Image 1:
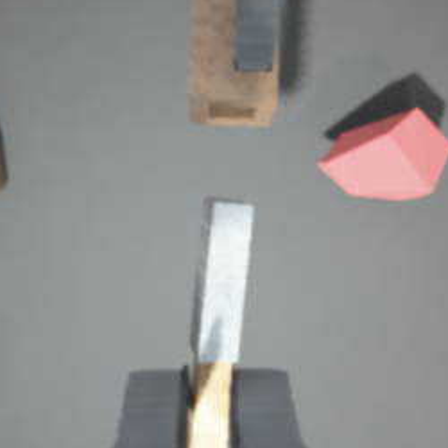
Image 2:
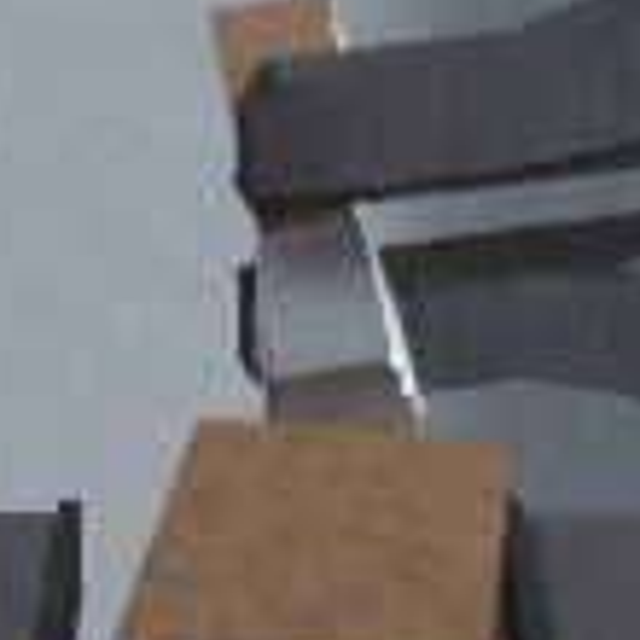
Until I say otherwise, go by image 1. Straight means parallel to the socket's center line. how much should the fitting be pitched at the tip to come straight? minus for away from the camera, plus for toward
-11.2°

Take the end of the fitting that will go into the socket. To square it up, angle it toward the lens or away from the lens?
Away from the lens

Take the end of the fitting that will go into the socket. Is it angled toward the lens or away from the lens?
Toward the lens

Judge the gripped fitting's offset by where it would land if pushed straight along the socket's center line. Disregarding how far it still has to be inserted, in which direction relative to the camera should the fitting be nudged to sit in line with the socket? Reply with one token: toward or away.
toward

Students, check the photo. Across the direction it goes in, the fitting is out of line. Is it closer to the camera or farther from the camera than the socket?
Farther

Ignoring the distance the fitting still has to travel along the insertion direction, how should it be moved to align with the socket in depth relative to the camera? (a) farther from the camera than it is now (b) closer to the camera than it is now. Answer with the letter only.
b

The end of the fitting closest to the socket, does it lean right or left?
It leans right.

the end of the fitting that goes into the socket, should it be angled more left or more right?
left

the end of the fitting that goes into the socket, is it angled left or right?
right
